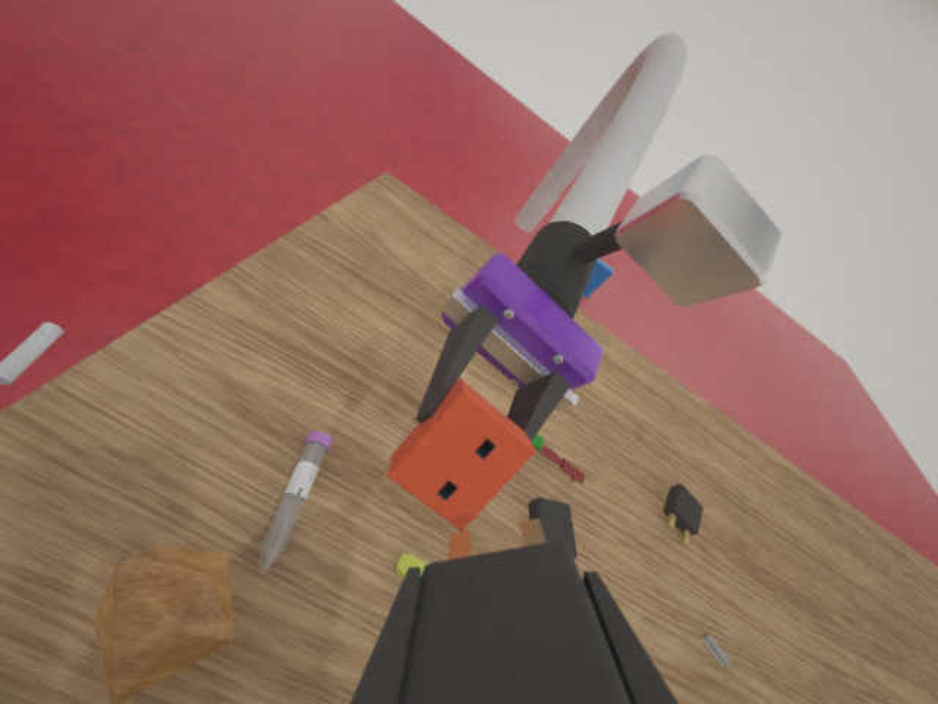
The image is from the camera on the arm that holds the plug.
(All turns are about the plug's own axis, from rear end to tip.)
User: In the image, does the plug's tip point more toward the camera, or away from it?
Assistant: Away
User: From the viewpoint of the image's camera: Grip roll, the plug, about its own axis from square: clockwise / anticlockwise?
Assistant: Anticlockwise
